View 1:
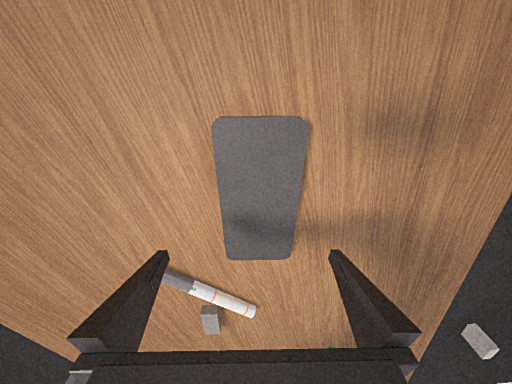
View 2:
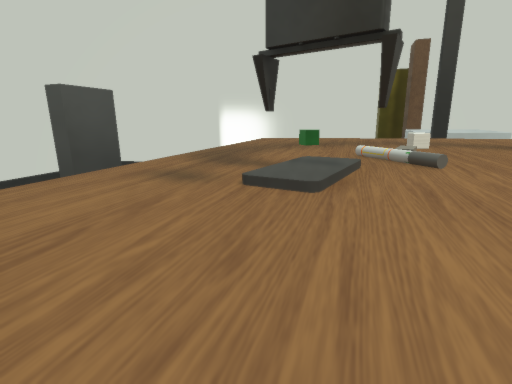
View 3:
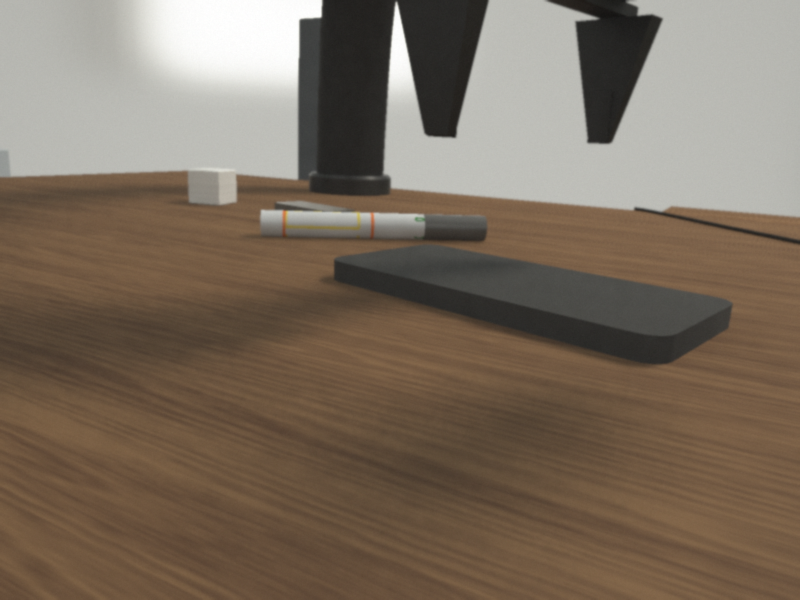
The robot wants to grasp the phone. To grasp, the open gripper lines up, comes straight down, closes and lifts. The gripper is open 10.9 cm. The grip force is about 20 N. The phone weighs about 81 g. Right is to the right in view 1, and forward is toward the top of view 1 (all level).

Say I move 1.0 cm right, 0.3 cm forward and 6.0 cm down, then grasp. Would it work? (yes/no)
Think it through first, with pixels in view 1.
Open fingertips: [203, 201] and [317, 201]
Their height above the table: 0.4 cm
Way in: clear.
The fingers overlap it by 0.5 cm from their tips.
Width at the pads: 7.2 cm
Once gripped, the pads press on it head-on.
Weight: about 81 g
Center of mass: [259, 202], 0.1 cm horizontally from the middle of where it's gripped
The pads can hold that.
Answer: yes

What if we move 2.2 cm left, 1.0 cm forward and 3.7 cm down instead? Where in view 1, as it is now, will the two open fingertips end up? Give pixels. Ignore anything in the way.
[156, 209] and [289, 210]

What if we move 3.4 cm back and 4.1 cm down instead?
[193, 244] and [306, 244]

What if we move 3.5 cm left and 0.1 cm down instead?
[116, 254] and [278, 253]

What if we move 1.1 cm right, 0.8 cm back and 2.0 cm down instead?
[194, 240] and [331, 240]

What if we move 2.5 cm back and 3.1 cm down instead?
[189, 246] and [311, 246]

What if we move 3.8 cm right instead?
[226, 253] and [384, 252]
